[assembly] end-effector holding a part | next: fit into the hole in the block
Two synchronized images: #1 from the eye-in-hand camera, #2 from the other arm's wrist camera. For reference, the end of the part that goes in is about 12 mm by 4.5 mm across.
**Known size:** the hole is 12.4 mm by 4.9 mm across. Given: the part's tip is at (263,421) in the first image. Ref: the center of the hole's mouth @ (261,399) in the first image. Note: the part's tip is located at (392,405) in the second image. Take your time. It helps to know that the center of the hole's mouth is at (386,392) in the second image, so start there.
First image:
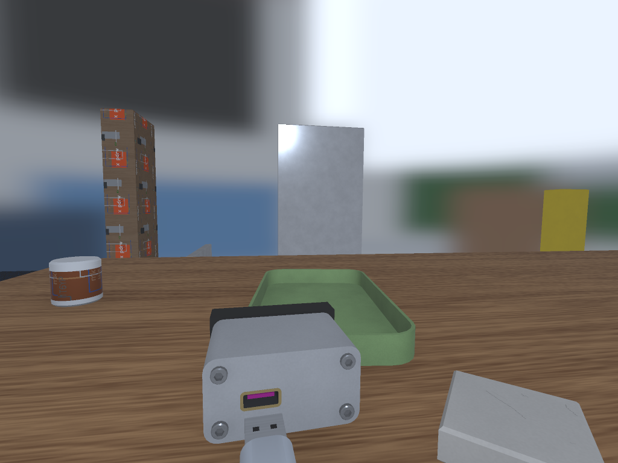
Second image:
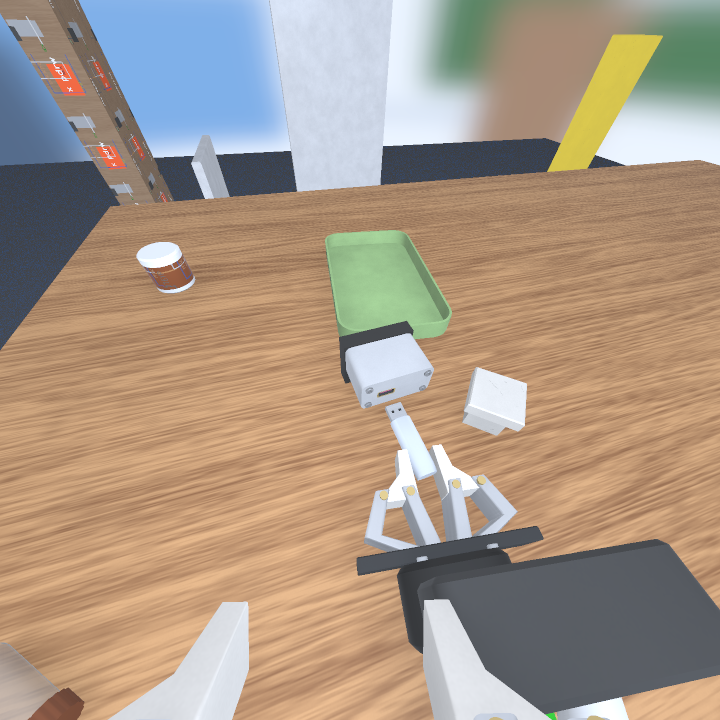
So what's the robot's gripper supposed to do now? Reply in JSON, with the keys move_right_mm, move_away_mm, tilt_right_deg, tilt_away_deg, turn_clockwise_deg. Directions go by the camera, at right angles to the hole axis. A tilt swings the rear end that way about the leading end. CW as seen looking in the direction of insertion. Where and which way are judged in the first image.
{"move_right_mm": -0.1, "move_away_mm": 0.0, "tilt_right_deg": 0, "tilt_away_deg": 0, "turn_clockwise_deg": 0}
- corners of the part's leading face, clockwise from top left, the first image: (244,417), (282,412), (282,425), (244,431)
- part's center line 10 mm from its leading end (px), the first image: (266,445)
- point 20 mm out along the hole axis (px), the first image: (265,441)
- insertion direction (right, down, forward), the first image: [-0.22, -0.08, 0.97]
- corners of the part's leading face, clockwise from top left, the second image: (385,406), (400,401), (399,404), (384,409)
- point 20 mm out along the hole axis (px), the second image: (397,415)
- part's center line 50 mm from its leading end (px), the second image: (426,473)
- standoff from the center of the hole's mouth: 11.6 mm
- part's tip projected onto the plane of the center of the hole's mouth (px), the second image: (386,392)
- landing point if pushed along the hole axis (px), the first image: (261,399)
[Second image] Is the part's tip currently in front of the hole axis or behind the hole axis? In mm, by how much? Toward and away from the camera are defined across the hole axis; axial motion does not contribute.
0.0 mm
